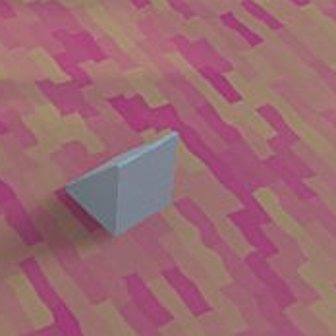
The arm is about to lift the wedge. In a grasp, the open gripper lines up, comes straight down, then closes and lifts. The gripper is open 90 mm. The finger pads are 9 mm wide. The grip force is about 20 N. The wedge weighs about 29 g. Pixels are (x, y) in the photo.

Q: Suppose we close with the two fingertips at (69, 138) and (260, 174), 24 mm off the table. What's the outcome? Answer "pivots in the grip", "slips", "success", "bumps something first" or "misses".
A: slips
